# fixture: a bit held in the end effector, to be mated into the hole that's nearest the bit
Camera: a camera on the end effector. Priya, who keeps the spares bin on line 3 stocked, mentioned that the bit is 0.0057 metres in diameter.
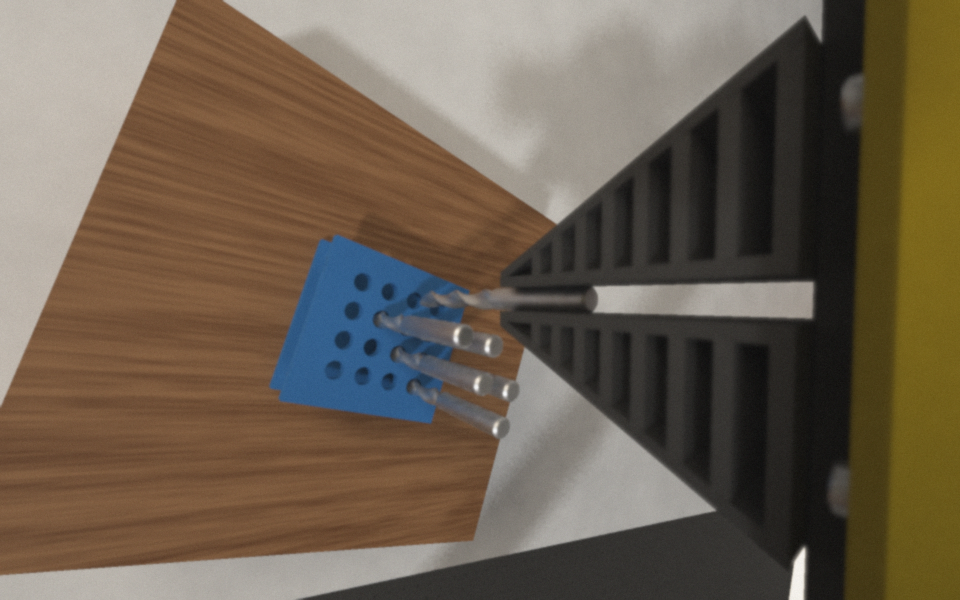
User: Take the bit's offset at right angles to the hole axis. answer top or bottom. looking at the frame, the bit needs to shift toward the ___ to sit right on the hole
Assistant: bottom
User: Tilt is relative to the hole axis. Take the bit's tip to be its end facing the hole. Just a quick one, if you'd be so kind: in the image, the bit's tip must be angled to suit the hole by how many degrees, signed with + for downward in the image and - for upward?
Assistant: -2°
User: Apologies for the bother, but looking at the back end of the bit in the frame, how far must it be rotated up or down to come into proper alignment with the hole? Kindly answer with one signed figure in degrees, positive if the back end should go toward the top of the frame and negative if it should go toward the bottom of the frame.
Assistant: -2°
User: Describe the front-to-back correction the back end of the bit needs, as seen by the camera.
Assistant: Leaning toward the camera
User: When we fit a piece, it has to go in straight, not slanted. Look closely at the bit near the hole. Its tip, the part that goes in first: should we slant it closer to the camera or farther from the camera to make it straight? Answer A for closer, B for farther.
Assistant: B
